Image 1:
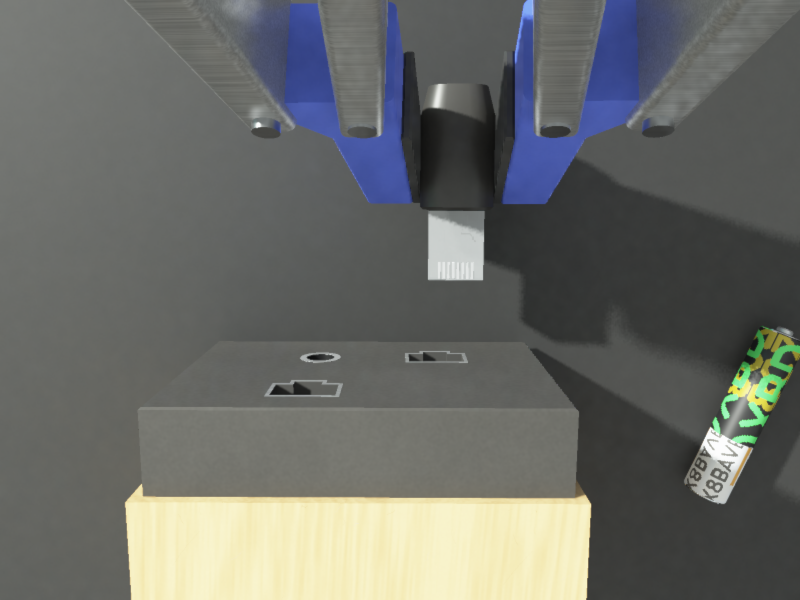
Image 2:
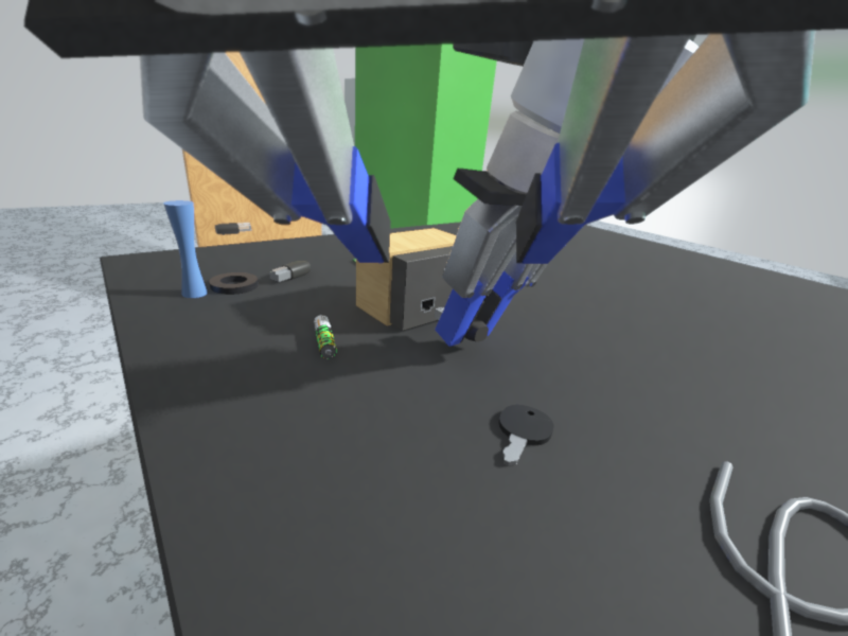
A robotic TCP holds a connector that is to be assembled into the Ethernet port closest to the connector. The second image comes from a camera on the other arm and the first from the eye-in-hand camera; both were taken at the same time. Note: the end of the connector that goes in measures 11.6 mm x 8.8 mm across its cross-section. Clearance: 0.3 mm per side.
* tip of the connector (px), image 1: [455, 279]
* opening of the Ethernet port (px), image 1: [435, 357]
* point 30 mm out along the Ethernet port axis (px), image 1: [437, 222]
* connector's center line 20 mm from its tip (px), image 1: [456, 185]
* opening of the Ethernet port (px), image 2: [427, 303]
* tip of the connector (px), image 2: [440, 311]
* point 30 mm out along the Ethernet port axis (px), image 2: [455, 318]
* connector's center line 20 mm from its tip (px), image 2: [459, 322]
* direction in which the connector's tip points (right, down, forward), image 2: [-0.64, -0.37, 0.68]
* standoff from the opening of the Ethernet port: 18 mm
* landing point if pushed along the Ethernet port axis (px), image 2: [424, 303]
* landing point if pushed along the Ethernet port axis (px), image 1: [454, 359]

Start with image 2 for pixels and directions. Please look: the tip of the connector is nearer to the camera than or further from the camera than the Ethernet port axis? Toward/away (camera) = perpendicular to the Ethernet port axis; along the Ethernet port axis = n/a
nearer

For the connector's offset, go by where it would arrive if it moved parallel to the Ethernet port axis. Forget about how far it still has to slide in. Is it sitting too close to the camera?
Yes
